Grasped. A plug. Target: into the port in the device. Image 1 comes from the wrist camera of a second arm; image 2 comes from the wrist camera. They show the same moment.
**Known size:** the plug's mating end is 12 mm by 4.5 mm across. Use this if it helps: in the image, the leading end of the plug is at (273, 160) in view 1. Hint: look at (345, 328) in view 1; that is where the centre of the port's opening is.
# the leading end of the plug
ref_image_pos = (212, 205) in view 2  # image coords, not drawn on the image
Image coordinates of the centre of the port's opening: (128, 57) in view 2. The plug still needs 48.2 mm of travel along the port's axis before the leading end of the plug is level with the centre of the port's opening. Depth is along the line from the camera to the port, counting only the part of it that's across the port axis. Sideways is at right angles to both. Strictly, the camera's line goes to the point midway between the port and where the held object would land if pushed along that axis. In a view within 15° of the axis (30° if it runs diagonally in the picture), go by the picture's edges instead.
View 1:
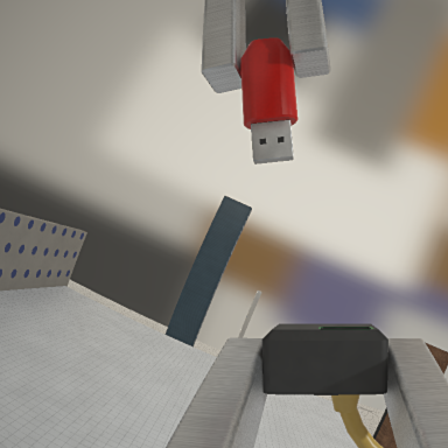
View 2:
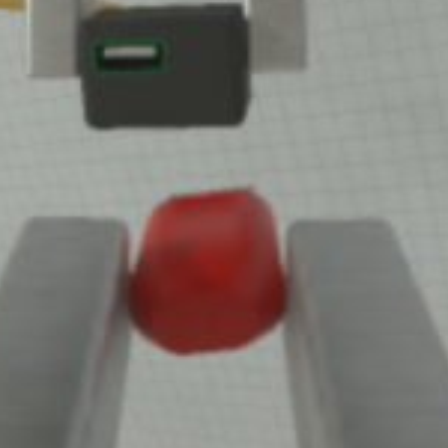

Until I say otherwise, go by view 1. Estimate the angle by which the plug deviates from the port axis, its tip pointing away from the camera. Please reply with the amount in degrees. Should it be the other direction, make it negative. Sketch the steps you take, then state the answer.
Tip at (273, 160)
30 mm back along its center line: (267, 72)
If it were straight, that would be at (278, 76)
The difference has a component of 4.4 px nearer to the camera
At about 1.62 px/mm, that's 4.4 / 1.62 = 2.7 mm
Its back end leans asin(2.7 / 30) = 5° that way, so its tip points further from the camera
Answer: 5
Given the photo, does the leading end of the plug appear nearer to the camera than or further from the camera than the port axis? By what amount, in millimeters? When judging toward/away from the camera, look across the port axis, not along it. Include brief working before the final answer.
View 1: tip at (273, 160), port at (345, 328)
View 2: tip at (212, 205), port at (128, 57)
Let g be the gap along the axis, d the offset away from view 1's camera, and s the offset to the right in view 1
s ≈ -20.4 mm
In view 1 it looks 48.9 mm out along the axis: 0.99 g + 0.1 d + 0.01 s = 48.9
In view 2 it looks 22.2 mm across the axis (right is positive): 0.74 d - 0.68 s = 22.2
Solving: g = 48.5 mm, d = 11.3 mm
Answer: 11.3 mm further
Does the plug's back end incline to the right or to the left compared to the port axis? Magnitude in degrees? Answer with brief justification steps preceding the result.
Tip at (273, 160)
30 mm back along its center line: (267, 72)
If it were straight, that would be at (278, 76)
The difference has a component of 10.4 px to the left
At about 3.13 px/mm, that's 10.4 / 3.13 = 3.3 mm
Its back end leans asin(3.3 / 30) = 6° that way, so its tip points to the right
Answer: 6 deg left
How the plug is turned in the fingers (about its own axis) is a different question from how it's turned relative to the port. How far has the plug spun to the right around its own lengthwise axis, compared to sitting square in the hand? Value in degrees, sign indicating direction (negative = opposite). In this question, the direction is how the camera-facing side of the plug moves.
8
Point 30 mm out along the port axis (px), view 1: (346, 212)
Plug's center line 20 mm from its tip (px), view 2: (209, 252)
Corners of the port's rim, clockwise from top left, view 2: (94, 44), (161, 42), (163, 69), (96, 71)
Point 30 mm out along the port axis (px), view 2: (90, 101)
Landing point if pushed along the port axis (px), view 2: (243, 107)
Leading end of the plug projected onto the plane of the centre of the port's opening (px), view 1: (270, 324)
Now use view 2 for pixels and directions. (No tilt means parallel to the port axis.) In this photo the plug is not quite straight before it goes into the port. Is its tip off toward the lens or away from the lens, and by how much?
Away from the lens, 8°
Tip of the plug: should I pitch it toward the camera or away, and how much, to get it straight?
Toward, 8°
